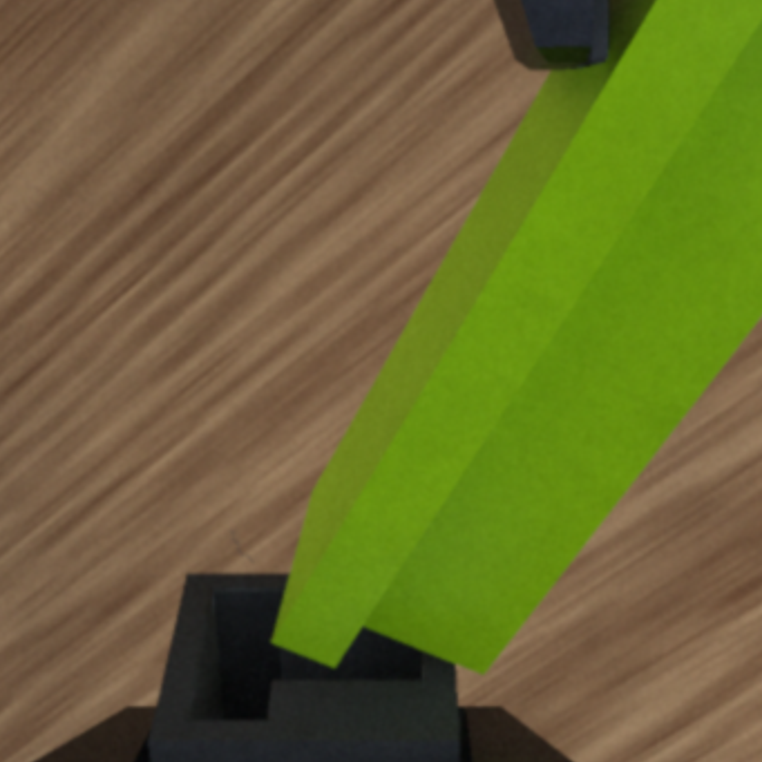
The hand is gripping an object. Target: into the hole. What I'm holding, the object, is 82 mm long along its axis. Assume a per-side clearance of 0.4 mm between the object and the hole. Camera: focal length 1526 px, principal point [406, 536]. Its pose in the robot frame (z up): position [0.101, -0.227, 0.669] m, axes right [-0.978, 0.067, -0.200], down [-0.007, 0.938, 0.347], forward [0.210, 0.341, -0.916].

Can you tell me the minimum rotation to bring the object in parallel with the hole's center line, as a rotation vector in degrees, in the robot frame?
[9, 4, 26]

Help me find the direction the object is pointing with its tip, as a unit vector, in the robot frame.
[0.53, 0.79, -0.30]

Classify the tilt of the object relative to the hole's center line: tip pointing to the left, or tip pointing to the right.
left

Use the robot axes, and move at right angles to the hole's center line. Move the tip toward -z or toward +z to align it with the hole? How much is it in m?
0.0011 m +z

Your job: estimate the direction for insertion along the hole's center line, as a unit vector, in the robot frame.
[0.10, 0.98, -0.18]

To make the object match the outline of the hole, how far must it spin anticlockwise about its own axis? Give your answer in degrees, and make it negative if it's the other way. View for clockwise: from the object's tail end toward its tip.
5

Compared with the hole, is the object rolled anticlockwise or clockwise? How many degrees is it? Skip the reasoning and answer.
5 degrees clockwise

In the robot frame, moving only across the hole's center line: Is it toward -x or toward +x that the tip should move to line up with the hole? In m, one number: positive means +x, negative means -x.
0.0060

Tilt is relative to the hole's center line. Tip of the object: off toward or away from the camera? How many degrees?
Away, 16°

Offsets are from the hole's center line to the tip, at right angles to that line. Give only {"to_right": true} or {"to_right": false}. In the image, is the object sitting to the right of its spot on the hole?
{"to_right": true}

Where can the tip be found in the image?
[387, 610]

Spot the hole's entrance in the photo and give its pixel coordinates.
[312, 650]

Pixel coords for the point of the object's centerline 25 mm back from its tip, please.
[534, 391]

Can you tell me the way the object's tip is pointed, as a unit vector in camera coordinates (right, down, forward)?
[-0.41, 0.63, 0.66]

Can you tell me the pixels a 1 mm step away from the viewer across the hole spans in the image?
7.2

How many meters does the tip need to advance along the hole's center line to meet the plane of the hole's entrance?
0.0039 m

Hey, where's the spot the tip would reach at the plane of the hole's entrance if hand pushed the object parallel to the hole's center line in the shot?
[387, 651]

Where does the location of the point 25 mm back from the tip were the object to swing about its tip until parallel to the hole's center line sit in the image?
[385, 316]
